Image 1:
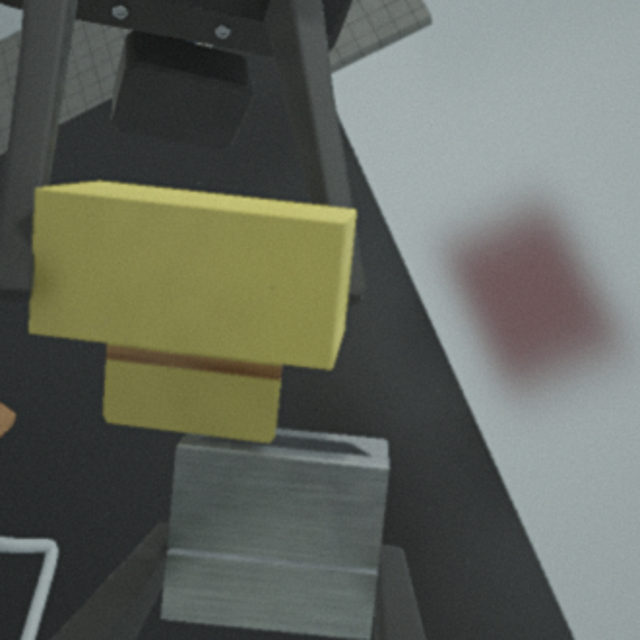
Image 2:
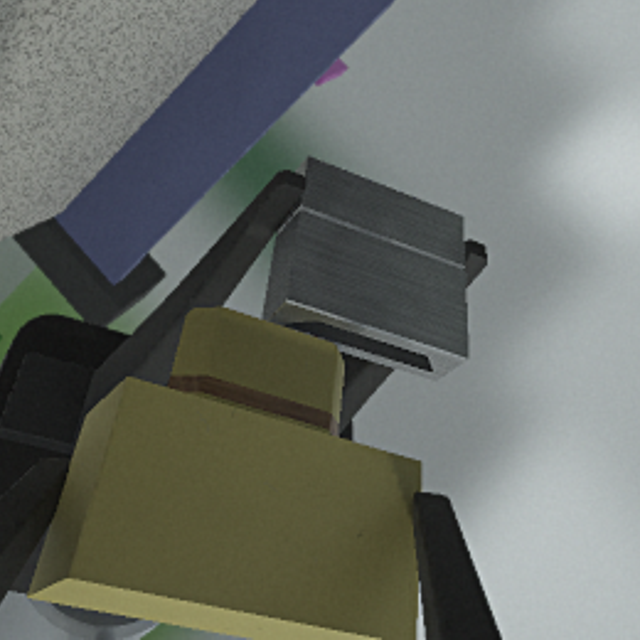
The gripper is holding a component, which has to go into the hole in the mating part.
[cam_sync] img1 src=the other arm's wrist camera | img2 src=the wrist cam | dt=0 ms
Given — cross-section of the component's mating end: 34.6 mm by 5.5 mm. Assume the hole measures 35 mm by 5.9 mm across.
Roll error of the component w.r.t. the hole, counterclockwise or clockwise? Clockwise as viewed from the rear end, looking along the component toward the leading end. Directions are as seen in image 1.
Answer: clockwise

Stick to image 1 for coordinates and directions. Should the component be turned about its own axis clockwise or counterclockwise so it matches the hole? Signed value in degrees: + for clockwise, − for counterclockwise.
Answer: -2

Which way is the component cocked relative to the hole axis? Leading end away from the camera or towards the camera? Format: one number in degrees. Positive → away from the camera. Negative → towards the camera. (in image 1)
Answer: +3
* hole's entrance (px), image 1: [287, 441]
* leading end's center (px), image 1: [192, 426]
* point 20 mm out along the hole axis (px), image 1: [296, 346]
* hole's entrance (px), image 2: [366, 344]
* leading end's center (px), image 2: [275, 330]
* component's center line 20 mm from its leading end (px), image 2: [256, 439]
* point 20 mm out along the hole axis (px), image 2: [359, 448]
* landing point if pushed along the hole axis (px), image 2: [276, 320]
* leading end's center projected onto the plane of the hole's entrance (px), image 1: [191, 436]

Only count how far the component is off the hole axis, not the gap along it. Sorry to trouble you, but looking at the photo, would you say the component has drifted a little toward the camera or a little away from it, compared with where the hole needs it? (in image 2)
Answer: toward

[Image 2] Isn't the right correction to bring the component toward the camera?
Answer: No
